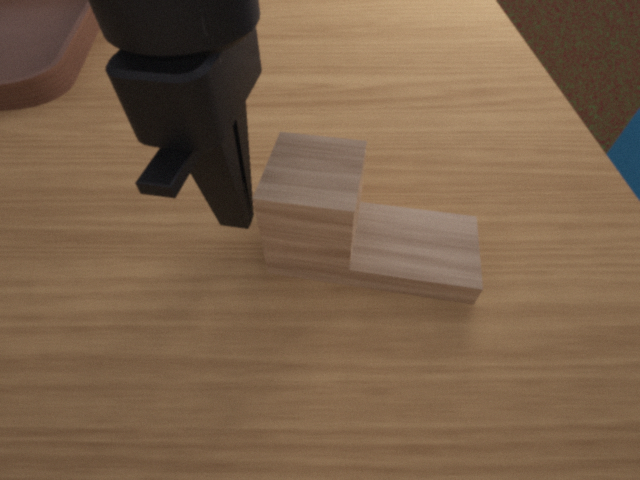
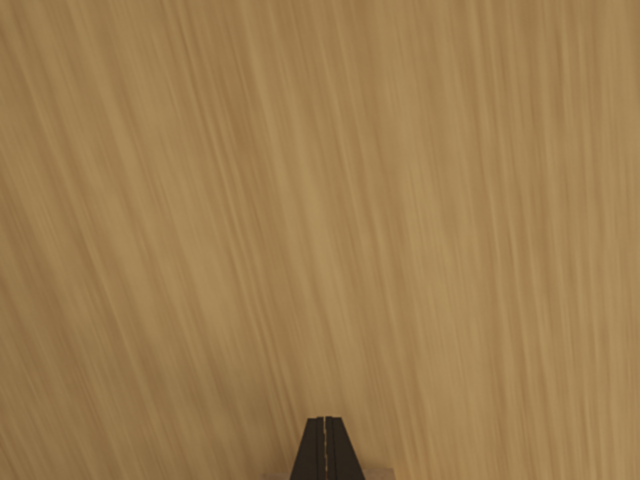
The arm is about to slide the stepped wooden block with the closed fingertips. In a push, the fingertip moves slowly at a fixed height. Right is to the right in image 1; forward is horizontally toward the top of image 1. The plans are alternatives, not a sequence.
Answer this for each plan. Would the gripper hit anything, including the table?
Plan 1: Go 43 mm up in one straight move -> No
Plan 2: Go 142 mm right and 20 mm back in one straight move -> Yes
